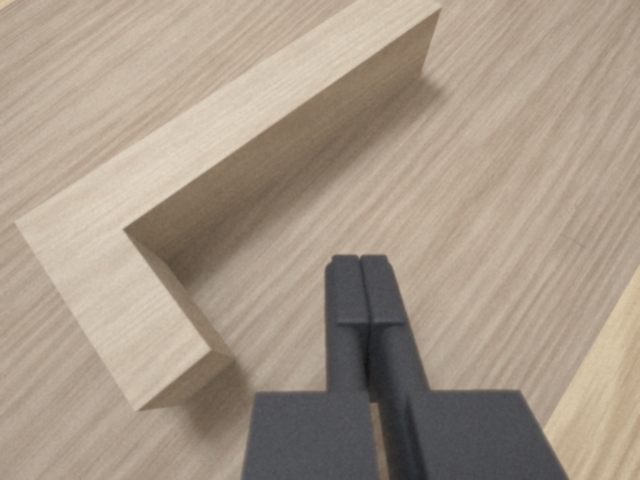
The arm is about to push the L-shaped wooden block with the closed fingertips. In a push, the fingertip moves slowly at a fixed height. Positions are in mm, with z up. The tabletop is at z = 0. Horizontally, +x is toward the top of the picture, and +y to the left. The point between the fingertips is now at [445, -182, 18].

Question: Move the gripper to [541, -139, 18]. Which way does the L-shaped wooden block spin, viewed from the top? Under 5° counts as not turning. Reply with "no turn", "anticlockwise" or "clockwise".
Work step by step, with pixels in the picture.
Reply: The push goes from [357, 292] to [227, 28].
In the picture, it goes mostly up.
The center of mass is at [239, 168]. Projected to the push's height, it's at [237, 163].
The push's line passes right of the center of mass.
Pushing up, right of the center of mass, turns it counterclockwise.
Answer: anticlockwise

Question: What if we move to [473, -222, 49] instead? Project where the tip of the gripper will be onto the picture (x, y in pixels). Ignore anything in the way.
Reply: [545, 135]
